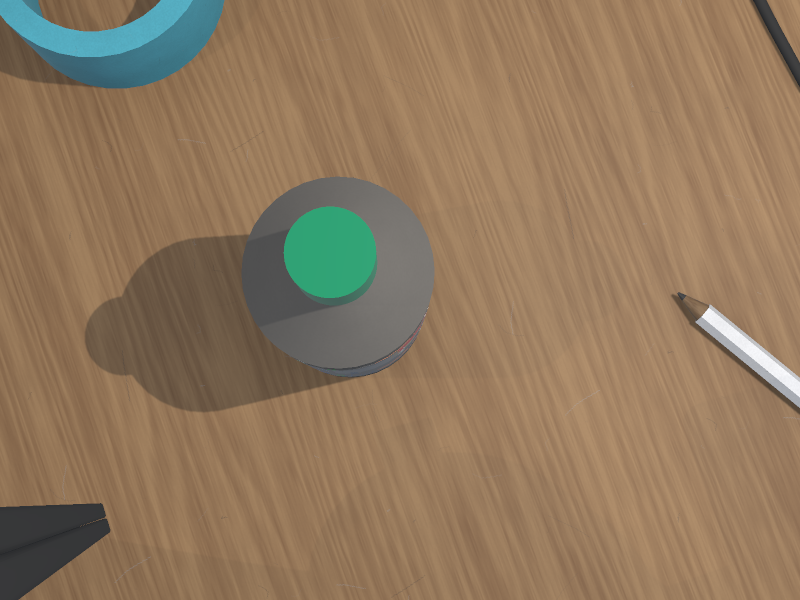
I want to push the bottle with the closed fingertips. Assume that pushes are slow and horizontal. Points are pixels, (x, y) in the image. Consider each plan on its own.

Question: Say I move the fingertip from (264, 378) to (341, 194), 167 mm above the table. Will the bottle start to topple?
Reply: Yes.

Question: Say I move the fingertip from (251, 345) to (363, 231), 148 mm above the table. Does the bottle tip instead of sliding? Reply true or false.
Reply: true
